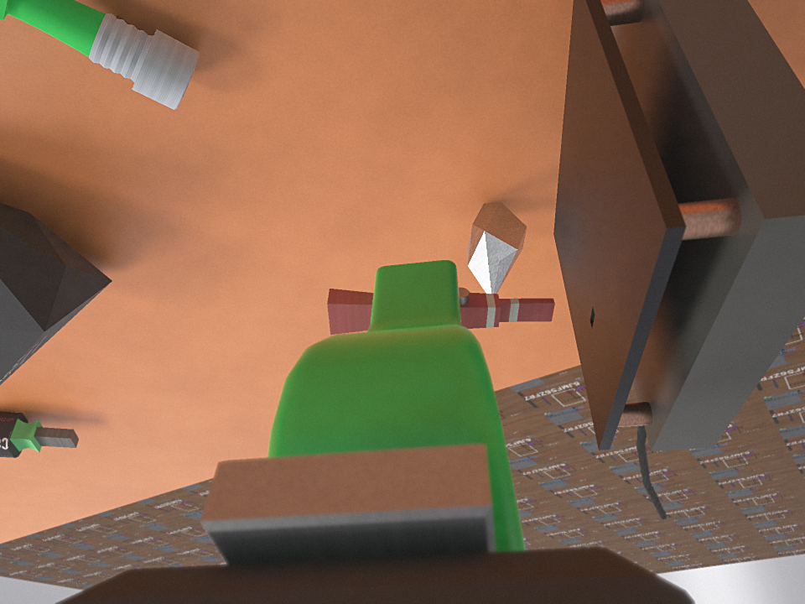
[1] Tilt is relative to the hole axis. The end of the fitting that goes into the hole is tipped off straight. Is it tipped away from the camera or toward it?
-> away

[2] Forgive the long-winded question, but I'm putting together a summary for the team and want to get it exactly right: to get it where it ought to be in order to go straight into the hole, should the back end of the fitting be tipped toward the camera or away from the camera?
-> Away

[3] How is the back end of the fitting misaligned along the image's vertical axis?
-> Tilted up

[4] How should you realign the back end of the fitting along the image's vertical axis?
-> Tilt it down

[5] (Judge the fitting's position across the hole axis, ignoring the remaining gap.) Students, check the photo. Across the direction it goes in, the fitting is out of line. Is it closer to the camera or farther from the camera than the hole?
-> Closer

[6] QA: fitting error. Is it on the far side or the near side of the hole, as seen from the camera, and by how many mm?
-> Near side, 3.5 mm

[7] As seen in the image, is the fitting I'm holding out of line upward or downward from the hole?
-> upward

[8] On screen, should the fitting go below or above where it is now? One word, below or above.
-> below
